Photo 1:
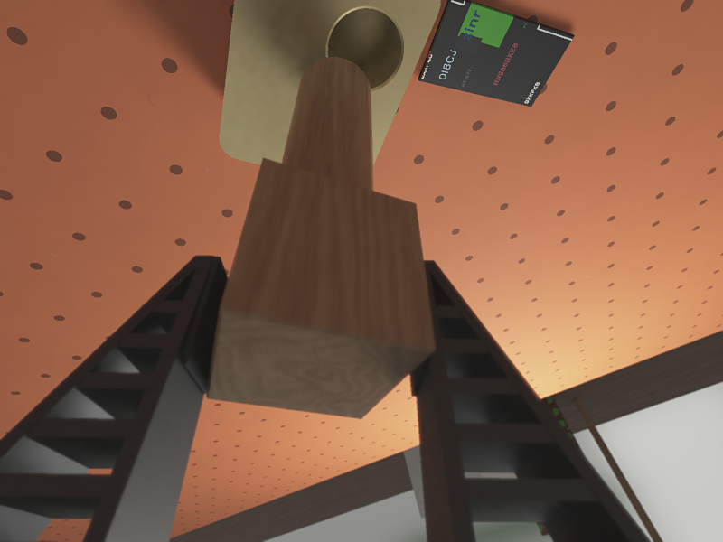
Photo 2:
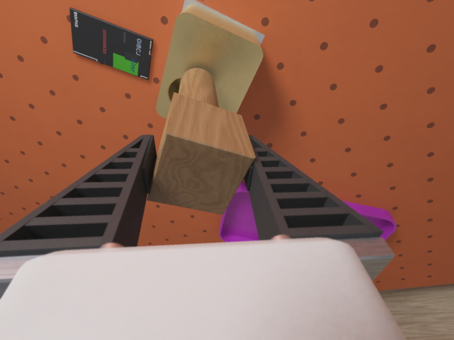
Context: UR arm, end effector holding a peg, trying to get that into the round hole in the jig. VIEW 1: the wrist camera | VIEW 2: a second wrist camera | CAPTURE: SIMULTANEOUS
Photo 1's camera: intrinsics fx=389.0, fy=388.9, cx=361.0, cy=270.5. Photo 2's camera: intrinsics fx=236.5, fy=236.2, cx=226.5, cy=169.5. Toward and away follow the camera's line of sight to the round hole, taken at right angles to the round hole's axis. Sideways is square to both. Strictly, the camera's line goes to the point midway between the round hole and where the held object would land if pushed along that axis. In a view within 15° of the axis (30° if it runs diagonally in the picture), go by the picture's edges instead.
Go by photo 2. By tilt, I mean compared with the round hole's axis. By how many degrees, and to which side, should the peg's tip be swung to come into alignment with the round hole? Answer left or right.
5 degrees, right
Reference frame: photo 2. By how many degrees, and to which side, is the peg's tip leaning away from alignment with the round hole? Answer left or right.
5 degrees, left
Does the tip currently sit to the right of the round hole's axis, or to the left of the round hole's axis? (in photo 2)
Right
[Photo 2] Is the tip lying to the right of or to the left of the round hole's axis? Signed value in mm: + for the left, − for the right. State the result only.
-6.6
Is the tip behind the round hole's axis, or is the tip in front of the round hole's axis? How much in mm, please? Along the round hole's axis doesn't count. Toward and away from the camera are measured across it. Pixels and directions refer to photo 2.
13.5 mm in front
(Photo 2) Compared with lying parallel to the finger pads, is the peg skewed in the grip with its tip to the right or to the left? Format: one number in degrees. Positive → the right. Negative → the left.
0
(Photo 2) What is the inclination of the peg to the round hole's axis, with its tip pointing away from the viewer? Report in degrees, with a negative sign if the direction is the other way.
5
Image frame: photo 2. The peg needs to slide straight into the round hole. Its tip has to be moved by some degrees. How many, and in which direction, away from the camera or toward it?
5 degrees, toward the camera.
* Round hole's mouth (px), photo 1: (365, 52)
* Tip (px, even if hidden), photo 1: (335, 92)
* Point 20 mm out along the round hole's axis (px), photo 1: (373, 75)
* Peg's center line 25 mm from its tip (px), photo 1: (331, 131)
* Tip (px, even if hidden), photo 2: (197, 85)
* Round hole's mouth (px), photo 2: (184, 95)
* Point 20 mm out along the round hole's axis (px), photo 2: (180, 107)
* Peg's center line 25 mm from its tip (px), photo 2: (197, 98)
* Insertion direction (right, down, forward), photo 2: [0.02, -0.66, 0.75]
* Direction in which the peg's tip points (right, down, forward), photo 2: [-0.10, -0.62, 0.78]
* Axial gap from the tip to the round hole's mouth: 5.7 mm
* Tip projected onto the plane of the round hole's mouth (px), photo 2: (198, 82)
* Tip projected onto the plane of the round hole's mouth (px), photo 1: (334, 85)
